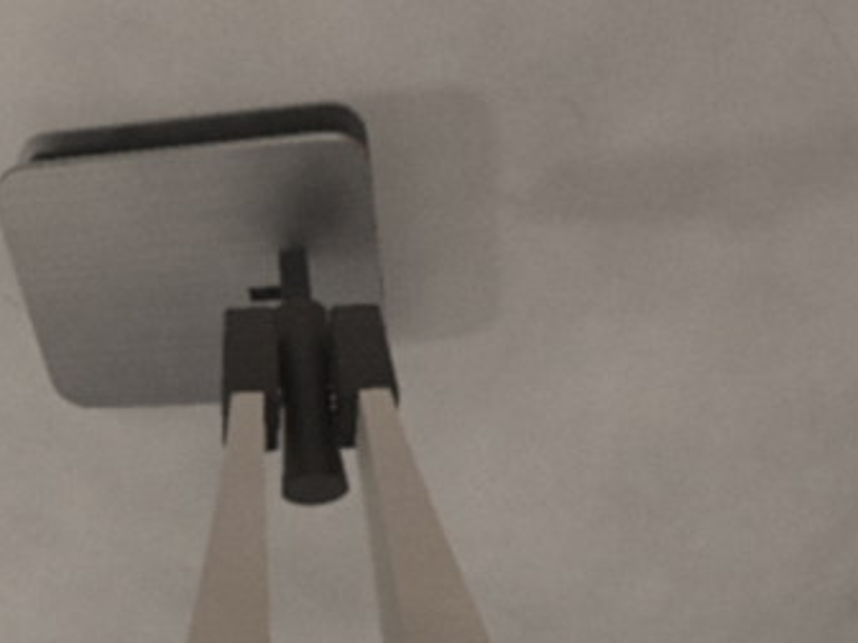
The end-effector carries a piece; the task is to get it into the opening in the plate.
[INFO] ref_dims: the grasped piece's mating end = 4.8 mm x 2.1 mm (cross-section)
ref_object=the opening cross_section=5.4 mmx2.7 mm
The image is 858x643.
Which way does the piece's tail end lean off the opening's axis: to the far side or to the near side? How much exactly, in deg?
14 degrees to the far side
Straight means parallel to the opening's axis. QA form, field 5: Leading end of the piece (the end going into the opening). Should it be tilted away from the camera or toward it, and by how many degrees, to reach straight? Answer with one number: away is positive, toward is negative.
14°
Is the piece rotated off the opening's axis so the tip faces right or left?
left
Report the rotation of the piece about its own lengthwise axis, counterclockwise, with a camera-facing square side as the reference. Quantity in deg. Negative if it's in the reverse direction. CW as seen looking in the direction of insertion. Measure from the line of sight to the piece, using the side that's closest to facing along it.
1
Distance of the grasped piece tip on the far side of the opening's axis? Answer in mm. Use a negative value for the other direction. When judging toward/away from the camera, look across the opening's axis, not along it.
-9.1
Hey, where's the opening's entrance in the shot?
(265, 294)
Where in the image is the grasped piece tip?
(292, 254)
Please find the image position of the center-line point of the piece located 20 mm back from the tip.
(301, 349)
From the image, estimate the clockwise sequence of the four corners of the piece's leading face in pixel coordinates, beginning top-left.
(277, 251), (306, 247), (307, 256), (278, 260)
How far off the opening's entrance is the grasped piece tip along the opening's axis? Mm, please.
1.0 mm
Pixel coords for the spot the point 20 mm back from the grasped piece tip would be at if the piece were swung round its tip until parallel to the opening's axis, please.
(286, 324)
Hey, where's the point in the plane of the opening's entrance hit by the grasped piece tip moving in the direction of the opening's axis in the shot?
(292, 250)
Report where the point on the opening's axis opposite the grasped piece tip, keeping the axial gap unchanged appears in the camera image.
(265, 297)
